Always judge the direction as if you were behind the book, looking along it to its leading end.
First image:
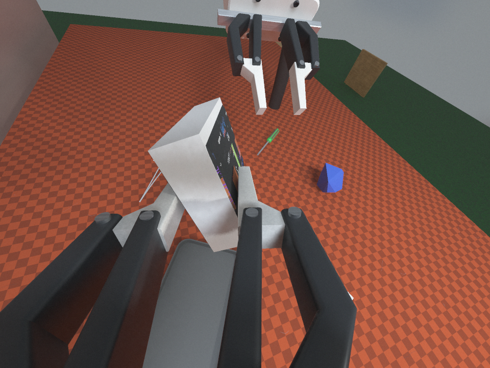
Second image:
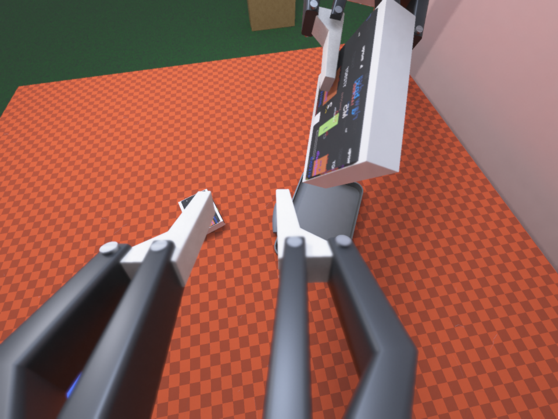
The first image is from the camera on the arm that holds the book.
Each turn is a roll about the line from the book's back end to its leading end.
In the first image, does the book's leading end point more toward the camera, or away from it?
Away
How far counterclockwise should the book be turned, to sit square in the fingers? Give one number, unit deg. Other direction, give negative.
-17
